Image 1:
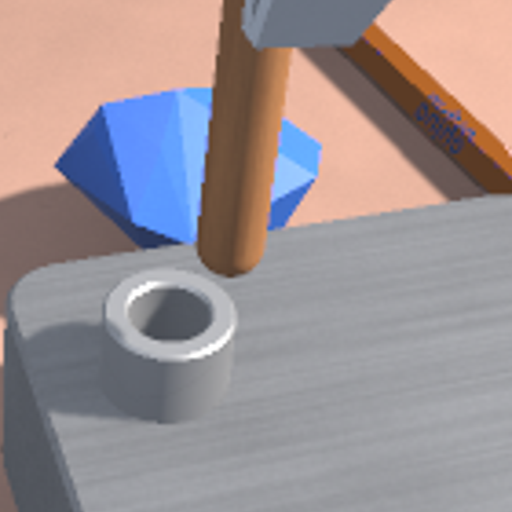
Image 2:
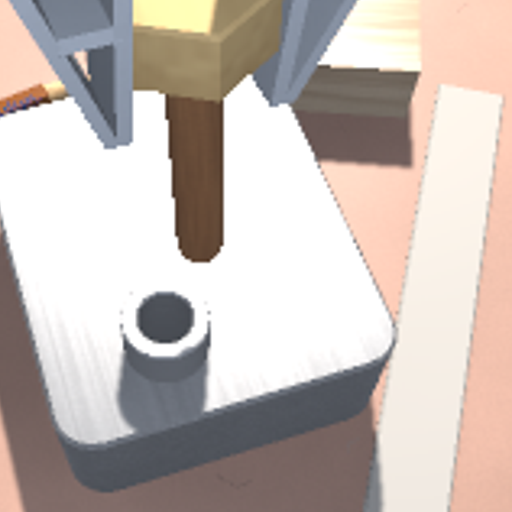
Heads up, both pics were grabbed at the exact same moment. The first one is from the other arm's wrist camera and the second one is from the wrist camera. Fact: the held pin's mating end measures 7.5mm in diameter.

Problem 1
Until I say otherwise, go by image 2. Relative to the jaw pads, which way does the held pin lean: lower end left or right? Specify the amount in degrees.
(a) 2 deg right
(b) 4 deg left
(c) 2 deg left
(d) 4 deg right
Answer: d

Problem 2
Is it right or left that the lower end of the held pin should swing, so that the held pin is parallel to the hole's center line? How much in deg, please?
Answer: 2 deg left

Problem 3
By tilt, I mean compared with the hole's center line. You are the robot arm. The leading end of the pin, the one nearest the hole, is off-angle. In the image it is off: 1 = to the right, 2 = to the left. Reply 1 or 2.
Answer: 1

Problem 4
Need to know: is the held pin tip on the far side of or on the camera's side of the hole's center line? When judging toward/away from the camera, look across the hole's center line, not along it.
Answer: far side

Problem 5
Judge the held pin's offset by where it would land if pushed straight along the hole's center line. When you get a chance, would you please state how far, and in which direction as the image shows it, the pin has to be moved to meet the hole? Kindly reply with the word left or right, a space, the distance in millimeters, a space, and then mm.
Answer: left 6.1 mm

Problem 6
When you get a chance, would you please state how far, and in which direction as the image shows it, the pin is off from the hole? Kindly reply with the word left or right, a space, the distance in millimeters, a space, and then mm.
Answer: right 6.1 mm

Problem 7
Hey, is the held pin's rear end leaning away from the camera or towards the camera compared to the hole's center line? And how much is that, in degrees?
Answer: 1 deg away

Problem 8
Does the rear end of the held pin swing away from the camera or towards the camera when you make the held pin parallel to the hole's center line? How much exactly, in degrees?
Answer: 1 deg towards
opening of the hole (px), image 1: [169, 310]
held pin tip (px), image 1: [227, 269]
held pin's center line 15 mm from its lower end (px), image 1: [241, 156]
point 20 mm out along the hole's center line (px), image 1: [180, 172]
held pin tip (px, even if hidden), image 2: [200, 252]
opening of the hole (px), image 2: [165, 317]
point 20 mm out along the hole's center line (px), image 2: [161, 256]
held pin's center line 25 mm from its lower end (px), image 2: [196, 153]
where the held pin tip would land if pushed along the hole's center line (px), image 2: [200, 288]
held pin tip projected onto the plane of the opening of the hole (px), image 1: [219, 348]
